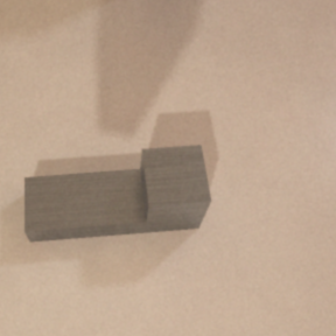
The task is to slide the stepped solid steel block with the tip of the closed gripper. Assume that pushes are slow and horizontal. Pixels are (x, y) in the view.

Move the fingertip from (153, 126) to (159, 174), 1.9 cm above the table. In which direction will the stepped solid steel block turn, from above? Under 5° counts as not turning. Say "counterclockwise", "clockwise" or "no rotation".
clockwise
